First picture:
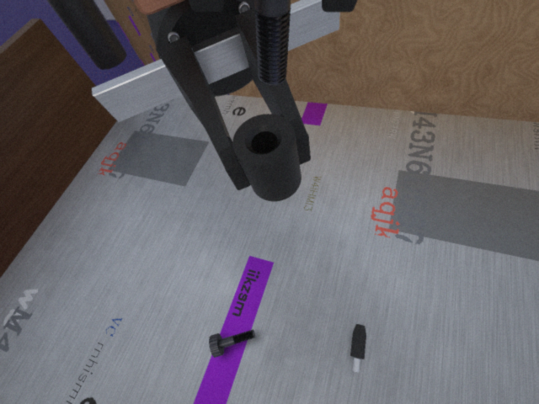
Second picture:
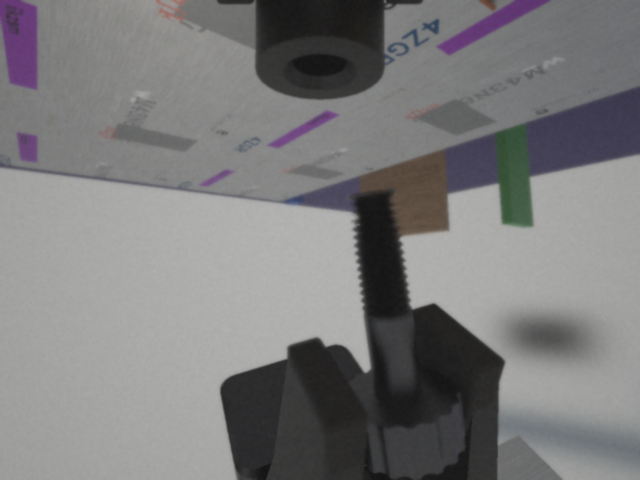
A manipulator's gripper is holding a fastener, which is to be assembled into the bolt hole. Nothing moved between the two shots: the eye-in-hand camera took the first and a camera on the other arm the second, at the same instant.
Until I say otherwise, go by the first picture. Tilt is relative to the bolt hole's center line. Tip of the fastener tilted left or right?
Left
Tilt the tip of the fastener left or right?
Right
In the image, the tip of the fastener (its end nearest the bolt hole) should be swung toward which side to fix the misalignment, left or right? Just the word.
right
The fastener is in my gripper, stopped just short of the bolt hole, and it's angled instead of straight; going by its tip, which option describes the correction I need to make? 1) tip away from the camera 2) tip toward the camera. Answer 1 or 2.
2
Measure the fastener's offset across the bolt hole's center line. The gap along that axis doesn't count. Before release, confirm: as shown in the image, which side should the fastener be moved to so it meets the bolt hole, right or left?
Left
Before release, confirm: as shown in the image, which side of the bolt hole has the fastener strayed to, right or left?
Right
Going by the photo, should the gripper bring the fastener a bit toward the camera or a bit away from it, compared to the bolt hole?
A bit toward the camera, 4 mm.
